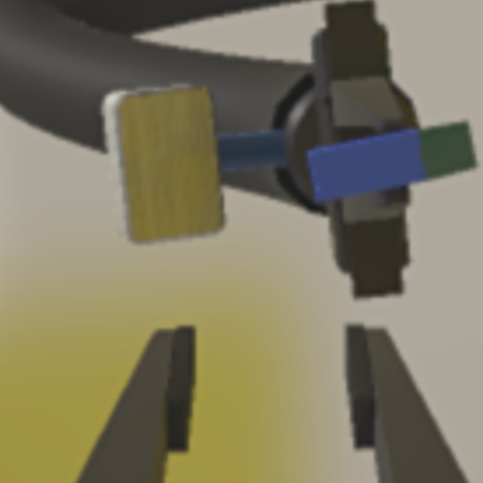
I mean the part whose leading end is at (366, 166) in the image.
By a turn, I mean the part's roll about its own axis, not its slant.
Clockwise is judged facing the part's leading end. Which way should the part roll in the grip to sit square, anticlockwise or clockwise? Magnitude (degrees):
Clockwise, 6°

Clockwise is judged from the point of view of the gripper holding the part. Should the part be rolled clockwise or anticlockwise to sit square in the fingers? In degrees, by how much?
Anticlockwise, 6°

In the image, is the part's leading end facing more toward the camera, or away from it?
Toward

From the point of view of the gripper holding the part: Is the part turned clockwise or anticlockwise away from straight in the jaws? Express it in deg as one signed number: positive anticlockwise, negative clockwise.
-6
